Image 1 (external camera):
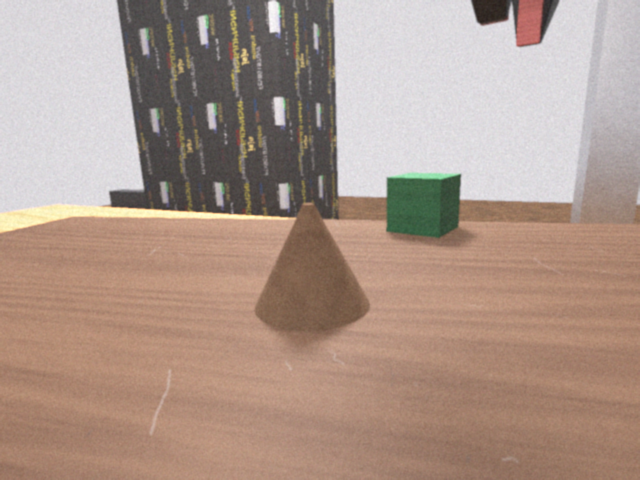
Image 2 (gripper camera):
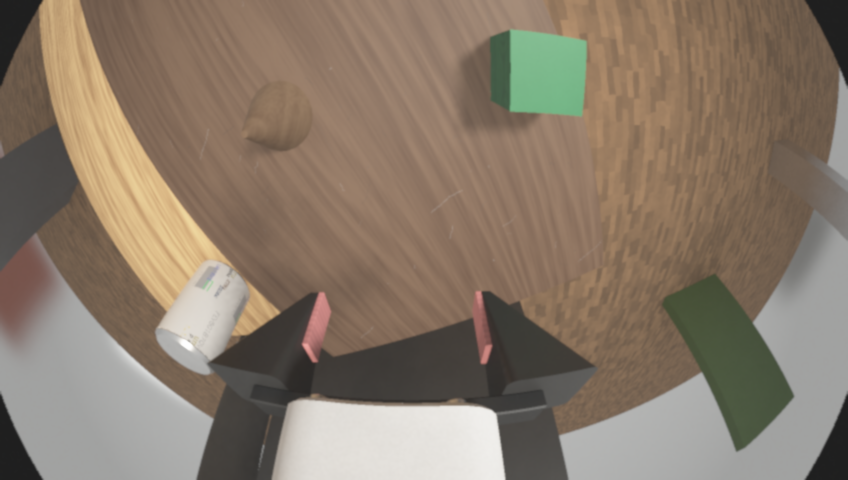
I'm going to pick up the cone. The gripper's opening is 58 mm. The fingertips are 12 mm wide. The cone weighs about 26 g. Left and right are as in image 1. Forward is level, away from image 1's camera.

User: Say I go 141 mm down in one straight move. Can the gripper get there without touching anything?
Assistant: No
